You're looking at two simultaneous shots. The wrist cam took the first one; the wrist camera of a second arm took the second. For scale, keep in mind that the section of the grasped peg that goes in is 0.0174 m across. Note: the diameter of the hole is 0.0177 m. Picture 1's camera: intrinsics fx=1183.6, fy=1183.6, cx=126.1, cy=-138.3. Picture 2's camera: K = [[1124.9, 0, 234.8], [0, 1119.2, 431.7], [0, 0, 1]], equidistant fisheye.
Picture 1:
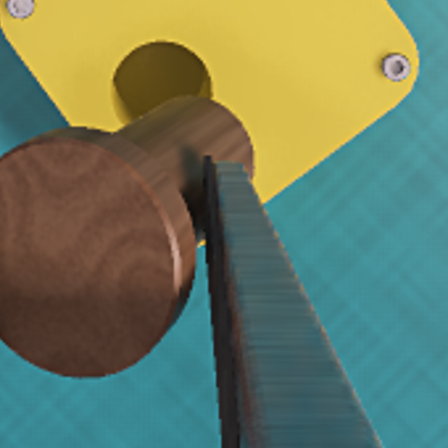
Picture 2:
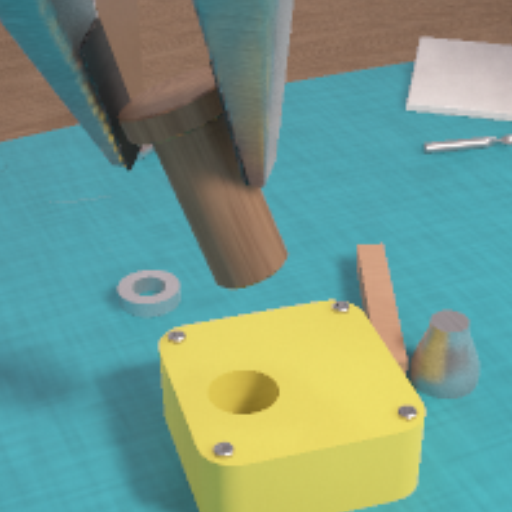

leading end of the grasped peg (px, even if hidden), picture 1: (196, 155)
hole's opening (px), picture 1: (161, 92)
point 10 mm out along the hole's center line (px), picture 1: (163, 103)
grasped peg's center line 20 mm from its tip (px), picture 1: (147, 194)
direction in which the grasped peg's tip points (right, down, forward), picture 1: [0.37, -0.01, 0.93]
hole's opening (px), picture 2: (243, 391)
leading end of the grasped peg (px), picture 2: (252, 269)
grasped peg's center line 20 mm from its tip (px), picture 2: (218, 193)
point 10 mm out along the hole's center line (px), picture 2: (242, 359)
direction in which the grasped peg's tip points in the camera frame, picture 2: [0.37, 0.77, 0.52]
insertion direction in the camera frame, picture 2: [0.03, 0.76, 0.65]
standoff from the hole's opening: 37.5 mm
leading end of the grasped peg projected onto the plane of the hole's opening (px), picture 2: (255, 399)
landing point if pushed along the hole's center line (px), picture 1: (184, 104)
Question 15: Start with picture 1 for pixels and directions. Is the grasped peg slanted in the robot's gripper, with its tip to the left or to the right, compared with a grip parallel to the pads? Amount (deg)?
21.5° right
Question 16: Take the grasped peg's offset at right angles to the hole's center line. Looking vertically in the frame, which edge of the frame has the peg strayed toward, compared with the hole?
The bottom edge
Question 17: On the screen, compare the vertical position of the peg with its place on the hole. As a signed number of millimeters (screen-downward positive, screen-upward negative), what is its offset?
+2.1 mm
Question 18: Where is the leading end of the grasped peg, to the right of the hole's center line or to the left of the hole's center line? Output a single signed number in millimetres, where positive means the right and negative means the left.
3.8
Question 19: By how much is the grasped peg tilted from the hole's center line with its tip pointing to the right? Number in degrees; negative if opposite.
21.5
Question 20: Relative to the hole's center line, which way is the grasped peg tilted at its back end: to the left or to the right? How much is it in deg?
21.5° left
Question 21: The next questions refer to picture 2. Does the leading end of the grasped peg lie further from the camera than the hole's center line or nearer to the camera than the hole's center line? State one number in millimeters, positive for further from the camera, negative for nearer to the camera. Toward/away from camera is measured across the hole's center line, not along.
-3.3
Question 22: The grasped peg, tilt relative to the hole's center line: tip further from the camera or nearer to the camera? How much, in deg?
6.8° nearer
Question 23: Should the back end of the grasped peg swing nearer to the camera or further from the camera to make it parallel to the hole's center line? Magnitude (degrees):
6.8° nearer
